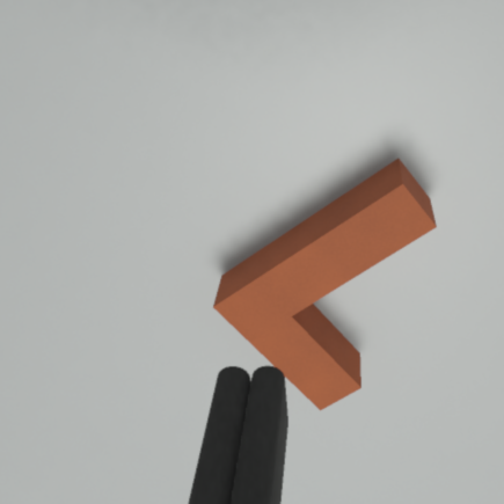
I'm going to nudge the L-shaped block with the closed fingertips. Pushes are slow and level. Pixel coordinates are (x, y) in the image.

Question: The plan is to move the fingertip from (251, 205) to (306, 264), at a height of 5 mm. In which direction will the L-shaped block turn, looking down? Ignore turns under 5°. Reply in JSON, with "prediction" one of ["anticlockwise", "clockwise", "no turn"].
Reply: {"prediction": "no turn"}
